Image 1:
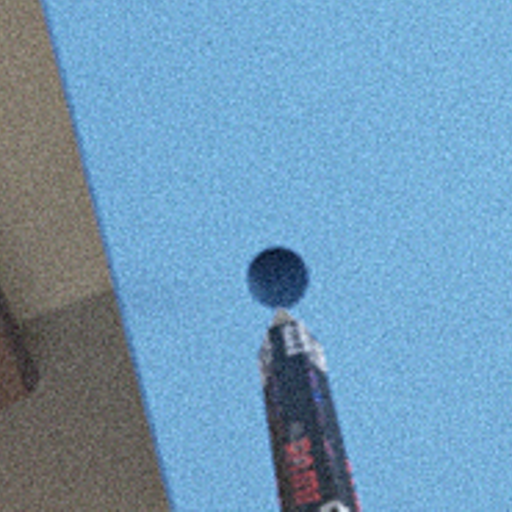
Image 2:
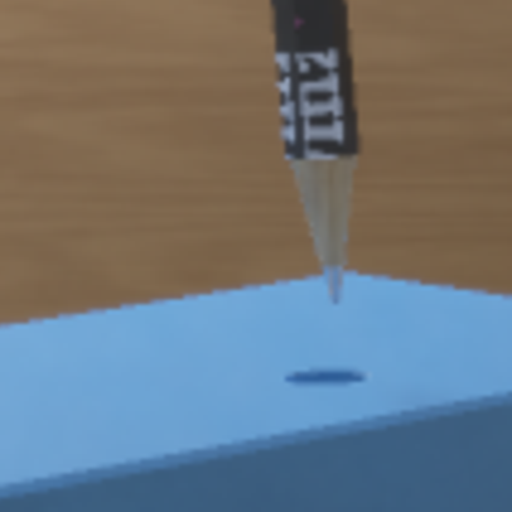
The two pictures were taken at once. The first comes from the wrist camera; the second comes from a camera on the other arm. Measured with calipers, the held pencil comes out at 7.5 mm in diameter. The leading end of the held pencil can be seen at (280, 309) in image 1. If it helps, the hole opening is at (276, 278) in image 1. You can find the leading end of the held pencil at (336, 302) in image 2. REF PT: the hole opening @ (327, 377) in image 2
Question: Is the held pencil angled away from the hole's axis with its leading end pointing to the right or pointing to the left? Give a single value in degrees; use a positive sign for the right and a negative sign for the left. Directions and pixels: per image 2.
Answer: 1
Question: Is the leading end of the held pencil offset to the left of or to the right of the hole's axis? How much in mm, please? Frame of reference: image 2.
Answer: Right, 1.4 mm
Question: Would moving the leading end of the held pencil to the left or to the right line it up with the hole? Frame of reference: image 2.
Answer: Left
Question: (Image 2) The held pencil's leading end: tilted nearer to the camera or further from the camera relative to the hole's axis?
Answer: Nearer
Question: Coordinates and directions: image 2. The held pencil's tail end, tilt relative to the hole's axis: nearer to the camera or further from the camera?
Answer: Further
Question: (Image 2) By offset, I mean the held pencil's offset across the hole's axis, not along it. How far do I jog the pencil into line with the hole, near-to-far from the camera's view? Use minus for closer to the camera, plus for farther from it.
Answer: -0.9 mm
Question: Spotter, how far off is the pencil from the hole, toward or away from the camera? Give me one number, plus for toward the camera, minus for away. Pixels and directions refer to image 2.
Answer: -0.9 mm
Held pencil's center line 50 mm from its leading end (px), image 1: (312, 474)
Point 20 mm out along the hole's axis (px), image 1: (279, 331)
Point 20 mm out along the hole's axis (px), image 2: (313, 175)
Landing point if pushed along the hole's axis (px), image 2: (341, 374)
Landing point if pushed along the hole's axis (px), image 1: (279, 291)
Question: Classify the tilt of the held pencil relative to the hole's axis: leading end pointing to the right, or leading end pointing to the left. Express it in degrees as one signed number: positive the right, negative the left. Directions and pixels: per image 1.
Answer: -3
